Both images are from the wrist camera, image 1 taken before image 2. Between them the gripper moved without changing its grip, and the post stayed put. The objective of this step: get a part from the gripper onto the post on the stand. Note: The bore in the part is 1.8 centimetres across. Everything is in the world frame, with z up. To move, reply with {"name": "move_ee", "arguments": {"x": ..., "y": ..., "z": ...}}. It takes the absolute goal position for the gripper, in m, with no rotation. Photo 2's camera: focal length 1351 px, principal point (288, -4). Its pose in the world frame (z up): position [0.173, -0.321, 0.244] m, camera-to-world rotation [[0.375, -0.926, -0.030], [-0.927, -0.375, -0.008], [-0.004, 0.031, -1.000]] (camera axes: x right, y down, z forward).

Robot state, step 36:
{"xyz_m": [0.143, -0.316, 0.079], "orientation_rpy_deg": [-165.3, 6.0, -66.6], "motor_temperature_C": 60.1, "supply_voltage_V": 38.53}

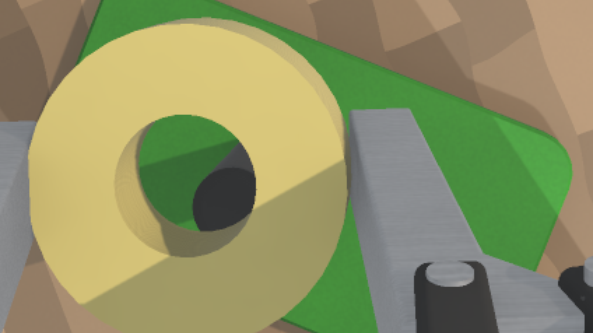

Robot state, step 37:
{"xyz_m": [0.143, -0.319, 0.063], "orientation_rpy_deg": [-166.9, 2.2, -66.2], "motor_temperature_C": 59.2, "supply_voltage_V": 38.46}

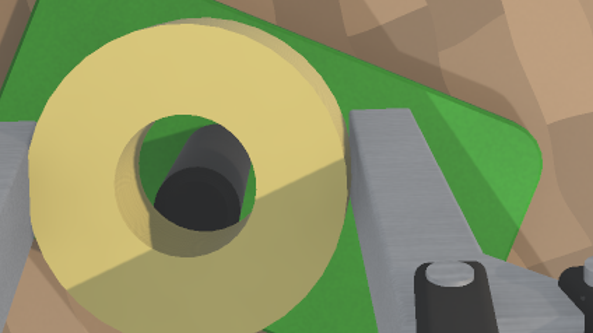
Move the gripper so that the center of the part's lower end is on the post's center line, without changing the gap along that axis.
{"name": "move_ee", "arguments": {"x": 0.136, "y": -0.320, "z": 0.063}}

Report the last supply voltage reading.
38.46 V

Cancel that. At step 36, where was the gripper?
[0.143, -0.316, 0.079]

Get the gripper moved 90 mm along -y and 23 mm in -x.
{"name": "move_ee", "arguments": {"x": 0.120, "y": -0.409, "z": 0.063}}
